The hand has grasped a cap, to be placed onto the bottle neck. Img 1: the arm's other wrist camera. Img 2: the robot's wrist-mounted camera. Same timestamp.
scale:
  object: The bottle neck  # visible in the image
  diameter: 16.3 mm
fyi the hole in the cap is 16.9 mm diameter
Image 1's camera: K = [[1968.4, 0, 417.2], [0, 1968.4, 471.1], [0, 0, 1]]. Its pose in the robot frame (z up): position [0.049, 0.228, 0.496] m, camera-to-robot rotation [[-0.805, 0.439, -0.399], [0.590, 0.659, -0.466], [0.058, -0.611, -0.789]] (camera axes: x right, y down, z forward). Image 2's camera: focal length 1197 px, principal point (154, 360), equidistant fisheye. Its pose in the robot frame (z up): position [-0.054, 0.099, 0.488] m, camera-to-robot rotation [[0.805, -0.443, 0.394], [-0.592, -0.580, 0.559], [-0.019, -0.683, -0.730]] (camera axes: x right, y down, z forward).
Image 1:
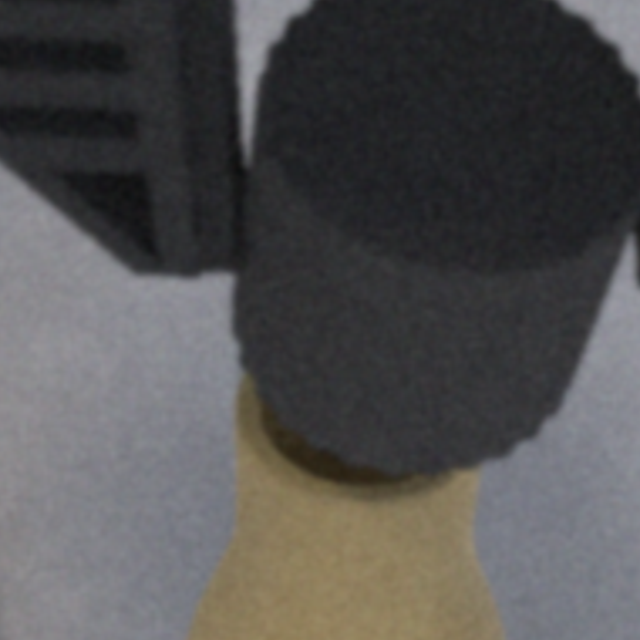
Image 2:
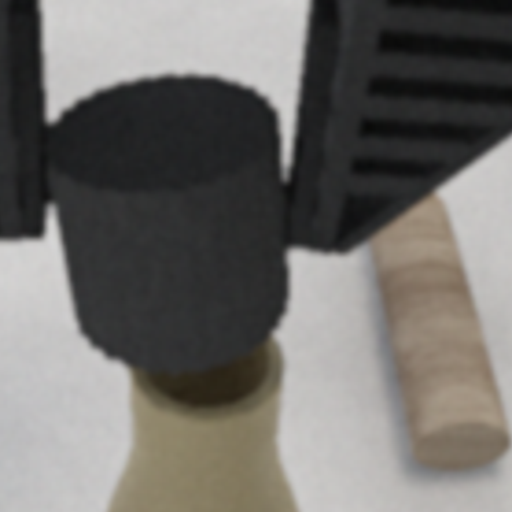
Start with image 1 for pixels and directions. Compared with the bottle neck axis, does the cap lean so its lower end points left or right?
Left
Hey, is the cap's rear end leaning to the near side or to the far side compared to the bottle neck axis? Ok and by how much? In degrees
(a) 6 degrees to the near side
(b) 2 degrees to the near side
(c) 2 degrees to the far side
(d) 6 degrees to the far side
a
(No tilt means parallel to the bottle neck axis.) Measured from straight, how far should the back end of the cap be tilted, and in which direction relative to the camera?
6°, away from the camera
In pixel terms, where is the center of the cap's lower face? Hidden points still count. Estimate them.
(406, 325)
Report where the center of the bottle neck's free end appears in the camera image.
(361, 404)
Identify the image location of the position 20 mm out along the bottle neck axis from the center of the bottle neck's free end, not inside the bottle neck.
(374, 177)
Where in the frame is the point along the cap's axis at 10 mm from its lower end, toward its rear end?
(431, 223)
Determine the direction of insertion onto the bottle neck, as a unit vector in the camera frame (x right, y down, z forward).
[-0.06, 0.61, 0.79]
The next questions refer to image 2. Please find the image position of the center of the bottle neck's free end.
(206, 358)
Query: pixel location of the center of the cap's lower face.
(182, 300)
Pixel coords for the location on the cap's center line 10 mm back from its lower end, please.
(171, 215)
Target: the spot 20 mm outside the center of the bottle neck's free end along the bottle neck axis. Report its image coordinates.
(208, 207)
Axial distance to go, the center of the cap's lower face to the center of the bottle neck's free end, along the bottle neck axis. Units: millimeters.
8.0 mm
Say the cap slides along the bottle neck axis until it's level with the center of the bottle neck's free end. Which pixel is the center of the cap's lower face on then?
(182, 357)
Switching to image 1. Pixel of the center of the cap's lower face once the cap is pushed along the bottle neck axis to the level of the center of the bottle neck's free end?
(399, 409)
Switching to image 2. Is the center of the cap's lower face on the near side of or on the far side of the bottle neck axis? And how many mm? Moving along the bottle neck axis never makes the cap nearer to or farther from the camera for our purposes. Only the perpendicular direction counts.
Far side, 0.2 mm
